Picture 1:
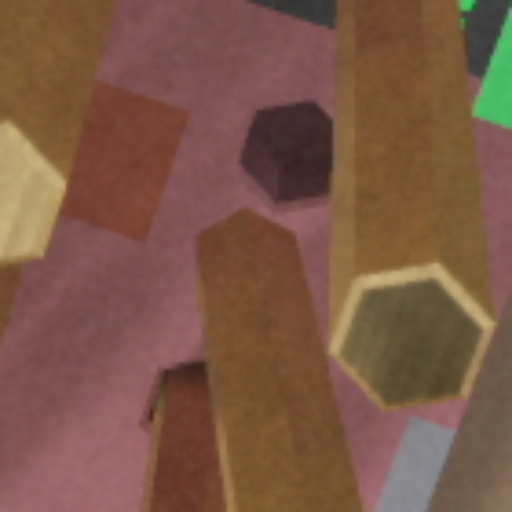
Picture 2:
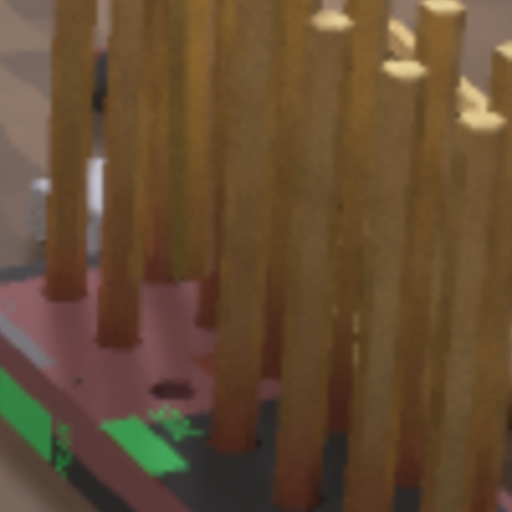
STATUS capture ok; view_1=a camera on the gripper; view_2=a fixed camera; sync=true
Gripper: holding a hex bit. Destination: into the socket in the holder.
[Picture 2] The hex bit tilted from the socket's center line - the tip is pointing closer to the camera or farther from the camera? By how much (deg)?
5.3° farther

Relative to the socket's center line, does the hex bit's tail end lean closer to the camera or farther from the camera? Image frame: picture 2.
closer

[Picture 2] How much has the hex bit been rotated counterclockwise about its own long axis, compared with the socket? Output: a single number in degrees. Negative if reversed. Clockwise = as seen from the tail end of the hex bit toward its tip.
18.8

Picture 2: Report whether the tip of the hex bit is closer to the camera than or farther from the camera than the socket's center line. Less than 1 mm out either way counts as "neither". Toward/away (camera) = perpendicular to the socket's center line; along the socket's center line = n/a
farther

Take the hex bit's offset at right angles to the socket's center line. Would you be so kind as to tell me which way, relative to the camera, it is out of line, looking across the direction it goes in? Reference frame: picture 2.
Away from the camera

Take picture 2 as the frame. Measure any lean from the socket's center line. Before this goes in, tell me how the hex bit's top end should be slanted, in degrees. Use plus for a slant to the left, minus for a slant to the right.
-2.8°

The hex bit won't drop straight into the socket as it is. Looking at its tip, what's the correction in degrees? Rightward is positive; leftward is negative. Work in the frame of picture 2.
-2.8°
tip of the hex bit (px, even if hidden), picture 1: (244, 259)
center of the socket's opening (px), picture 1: (294, 154)
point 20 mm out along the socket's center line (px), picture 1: (288, 268)
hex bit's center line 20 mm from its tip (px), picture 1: (269, 389)
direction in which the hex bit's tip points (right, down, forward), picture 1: [0.00, -0.22, 0.97]
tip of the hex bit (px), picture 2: (191, 273)
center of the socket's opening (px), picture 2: (173, 389)
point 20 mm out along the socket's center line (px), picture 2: (179, 271)
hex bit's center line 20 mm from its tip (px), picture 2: (191, 157)
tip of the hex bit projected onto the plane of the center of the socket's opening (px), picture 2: (186, 384)
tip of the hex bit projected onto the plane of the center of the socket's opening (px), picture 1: (255, 151)

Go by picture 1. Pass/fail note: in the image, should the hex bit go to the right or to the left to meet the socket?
To the right

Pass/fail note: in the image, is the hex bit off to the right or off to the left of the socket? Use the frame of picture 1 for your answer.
Off to the left
